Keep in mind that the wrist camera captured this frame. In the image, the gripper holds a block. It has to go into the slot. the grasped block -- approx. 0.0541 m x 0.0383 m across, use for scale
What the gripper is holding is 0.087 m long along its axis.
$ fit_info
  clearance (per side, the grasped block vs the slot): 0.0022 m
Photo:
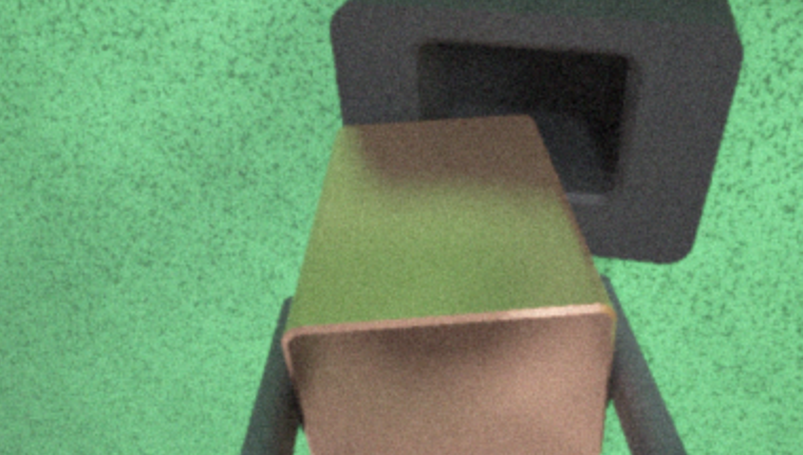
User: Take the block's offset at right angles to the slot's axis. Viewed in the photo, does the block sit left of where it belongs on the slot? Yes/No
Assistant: Yes
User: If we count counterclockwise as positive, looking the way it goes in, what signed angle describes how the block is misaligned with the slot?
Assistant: 2°
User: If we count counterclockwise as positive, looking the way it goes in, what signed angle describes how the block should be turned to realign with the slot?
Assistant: -2°
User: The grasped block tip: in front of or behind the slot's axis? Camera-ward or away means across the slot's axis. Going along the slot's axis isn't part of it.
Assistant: Behind
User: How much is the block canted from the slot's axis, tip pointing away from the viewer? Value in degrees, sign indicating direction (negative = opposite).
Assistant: 11
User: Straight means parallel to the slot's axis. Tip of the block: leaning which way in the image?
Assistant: Left
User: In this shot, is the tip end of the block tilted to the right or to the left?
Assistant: It's tilted to the left.
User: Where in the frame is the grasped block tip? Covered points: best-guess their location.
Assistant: (439, 183)
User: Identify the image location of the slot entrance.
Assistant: (518, 125)
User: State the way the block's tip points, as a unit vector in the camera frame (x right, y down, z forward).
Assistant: [-0.07, -0.55, 0.83]
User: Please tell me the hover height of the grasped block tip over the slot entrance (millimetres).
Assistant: 11.7 mm
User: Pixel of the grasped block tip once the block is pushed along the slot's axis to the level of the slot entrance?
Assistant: (448, 162)
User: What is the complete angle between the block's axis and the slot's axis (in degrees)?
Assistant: 17 degrees
